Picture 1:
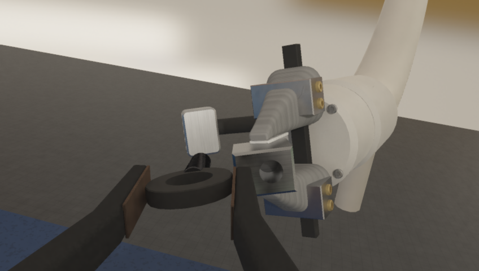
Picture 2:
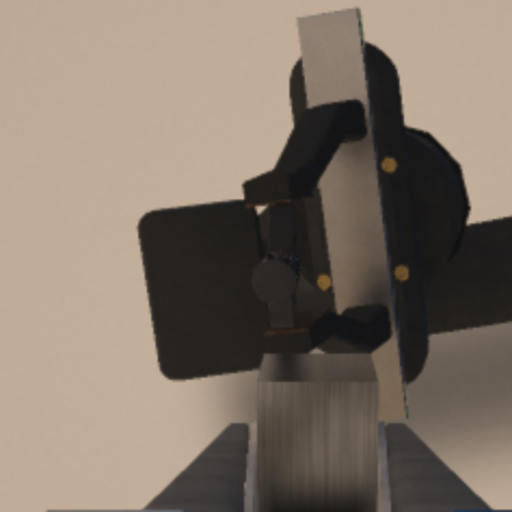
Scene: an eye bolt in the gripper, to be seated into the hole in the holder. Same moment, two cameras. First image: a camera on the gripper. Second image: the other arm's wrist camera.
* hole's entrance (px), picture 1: (271, 171)
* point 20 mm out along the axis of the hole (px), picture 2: (315, 404)
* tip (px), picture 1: (201, 162)
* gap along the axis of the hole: 0.2 mm
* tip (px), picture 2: (274, 281)
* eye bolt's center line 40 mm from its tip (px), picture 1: (187, 192)
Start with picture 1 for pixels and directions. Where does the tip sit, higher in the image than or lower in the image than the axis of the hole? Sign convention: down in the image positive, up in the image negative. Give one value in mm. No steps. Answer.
-3.7
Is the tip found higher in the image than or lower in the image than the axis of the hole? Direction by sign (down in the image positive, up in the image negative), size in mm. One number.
-3.7
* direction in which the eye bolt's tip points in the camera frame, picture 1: [-0.01, -0.12, 0.99]
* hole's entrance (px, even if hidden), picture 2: (315, 432)
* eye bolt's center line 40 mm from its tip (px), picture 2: (283, 263)
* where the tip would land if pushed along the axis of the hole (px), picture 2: (274, 281)
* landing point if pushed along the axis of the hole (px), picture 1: (201, 162)
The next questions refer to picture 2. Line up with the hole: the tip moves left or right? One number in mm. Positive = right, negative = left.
7.0
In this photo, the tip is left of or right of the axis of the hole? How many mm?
left, 7.0 mm
